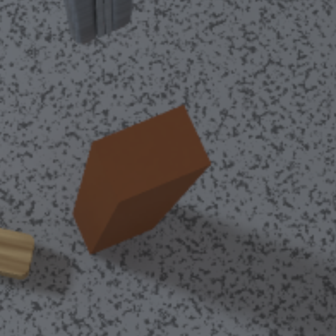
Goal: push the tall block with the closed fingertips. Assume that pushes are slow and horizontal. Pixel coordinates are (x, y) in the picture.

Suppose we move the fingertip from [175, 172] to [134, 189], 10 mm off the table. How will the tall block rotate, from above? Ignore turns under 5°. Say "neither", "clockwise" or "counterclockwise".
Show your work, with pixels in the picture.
In the picture, it goes mostly left.
The center of mass is at [128, 193]. Projected to the push's height, it's at [114, 217].
The push's line passes above the center of mass.
Pushing left, above the center of mass, turns it counterclockwise.
Answer: counterclockwise
